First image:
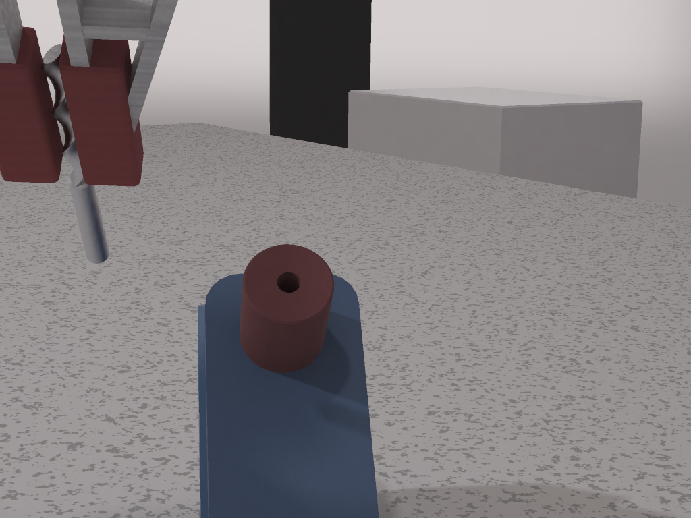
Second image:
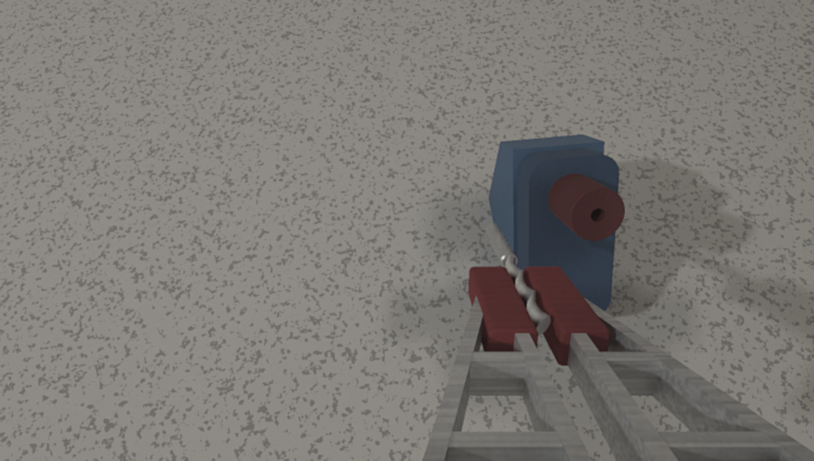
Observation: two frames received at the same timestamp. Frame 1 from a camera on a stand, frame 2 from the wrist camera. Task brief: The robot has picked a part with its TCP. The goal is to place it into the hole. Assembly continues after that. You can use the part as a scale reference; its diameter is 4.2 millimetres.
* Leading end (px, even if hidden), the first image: [97, 254]
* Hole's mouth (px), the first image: [288, 282]
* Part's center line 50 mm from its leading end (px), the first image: [58, 78]
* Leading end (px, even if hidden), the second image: [492, 229]
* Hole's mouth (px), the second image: [597, 215]
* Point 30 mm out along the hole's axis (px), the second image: [647, 249]
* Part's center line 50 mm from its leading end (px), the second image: [535, 311]
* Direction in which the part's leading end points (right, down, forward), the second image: [0.00, -0.32, 0.95]
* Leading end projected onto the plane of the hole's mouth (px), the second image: [486, 220]
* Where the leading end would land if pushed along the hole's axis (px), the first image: [101, 278]
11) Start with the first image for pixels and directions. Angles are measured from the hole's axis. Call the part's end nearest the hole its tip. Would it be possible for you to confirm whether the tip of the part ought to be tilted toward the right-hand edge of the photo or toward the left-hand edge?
It ought to be tilted toward the left-hand edge.
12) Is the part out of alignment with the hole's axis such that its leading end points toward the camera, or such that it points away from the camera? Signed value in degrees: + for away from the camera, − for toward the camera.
-0.2
